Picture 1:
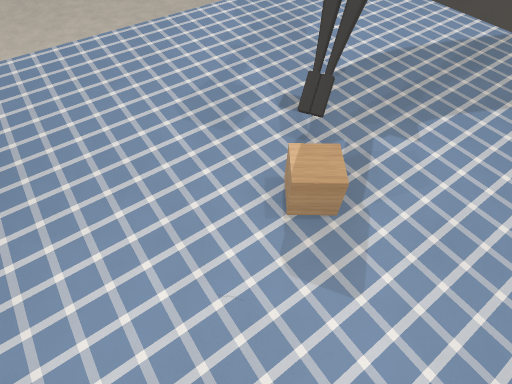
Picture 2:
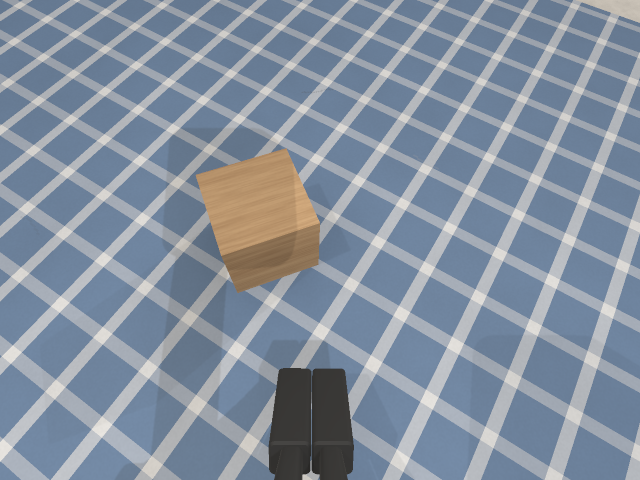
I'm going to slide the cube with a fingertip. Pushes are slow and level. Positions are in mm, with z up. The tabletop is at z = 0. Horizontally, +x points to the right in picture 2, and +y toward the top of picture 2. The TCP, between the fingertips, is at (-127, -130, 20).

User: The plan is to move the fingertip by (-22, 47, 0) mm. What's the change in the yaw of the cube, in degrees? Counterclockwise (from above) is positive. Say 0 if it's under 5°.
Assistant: -26

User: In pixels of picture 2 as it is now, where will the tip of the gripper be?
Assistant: (242, 226)

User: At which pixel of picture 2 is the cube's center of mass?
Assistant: (261, 222)

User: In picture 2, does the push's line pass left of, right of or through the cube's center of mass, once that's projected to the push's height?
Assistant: Left of it
